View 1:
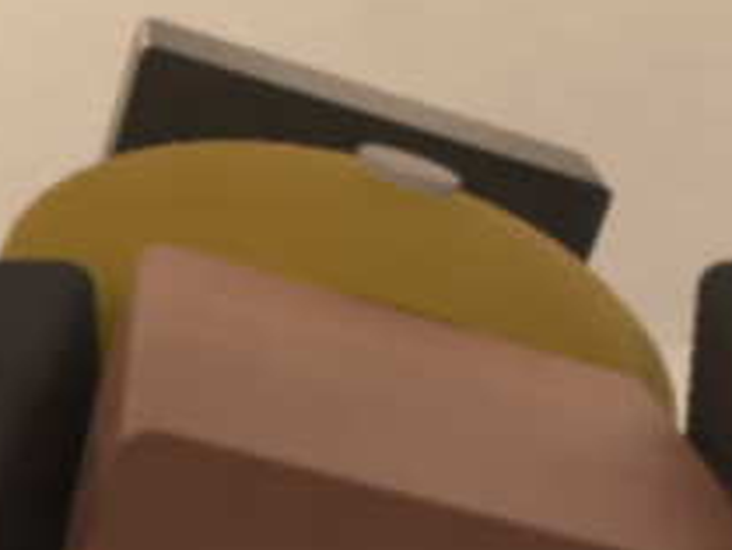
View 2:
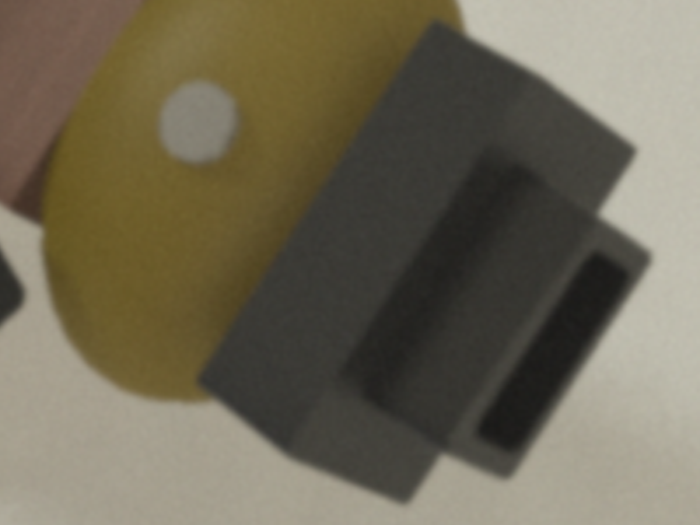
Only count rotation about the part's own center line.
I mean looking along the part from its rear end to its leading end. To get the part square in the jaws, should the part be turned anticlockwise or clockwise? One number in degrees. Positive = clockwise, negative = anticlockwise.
-19

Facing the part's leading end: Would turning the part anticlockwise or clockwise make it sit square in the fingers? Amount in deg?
clockwise, 19°

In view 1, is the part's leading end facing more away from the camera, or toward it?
away

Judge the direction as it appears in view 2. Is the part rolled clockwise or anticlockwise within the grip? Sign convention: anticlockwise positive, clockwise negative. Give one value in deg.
+19

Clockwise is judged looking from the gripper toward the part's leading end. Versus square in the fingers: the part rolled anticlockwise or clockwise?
clockwise
